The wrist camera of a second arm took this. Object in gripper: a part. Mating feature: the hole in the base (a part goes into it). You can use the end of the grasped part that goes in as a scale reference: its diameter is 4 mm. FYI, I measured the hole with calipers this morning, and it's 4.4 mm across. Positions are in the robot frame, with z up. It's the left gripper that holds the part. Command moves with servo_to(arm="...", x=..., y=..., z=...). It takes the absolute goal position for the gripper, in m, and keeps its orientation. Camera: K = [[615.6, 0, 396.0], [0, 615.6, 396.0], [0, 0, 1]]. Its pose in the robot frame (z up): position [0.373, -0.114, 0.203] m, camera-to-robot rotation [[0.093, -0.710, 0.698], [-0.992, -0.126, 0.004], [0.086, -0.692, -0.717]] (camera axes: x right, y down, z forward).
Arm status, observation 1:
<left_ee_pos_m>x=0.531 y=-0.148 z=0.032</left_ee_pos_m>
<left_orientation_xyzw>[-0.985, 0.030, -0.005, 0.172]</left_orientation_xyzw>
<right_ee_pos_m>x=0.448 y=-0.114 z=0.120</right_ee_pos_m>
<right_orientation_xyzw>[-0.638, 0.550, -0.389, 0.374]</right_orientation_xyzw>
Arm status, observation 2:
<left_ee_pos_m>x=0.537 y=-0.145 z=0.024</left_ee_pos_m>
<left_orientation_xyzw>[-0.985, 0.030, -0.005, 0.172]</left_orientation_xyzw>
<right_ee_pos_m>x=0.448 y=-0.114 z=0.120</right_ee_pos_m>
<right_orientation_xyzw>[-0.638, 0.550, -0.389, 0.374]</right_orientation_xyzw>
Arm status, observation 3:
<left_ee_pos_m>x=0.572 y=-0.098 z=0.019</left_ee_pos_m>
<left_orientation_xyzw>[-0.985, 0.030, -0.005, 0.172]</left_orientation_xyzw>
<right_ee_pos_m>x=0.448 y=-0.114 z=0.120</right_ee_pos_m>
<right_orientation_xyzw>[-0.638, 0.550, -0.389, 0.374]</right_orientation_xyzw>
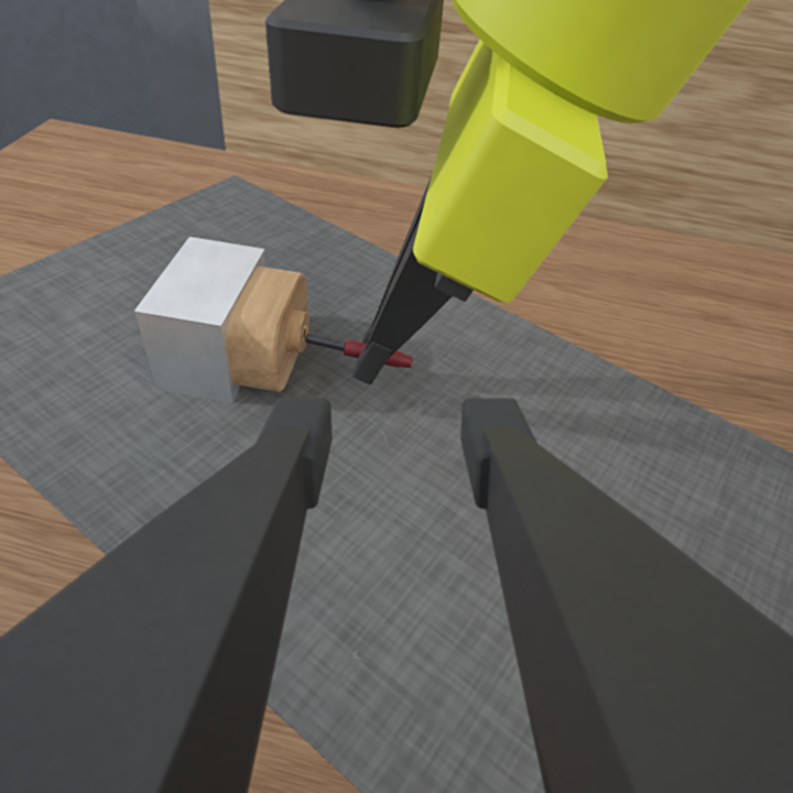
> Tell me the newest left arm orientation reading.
[-0.985, 0.030, -0.005, 0.172]
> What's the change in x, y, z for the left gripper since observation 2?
x=0.035 y=0.047 z=-0.005
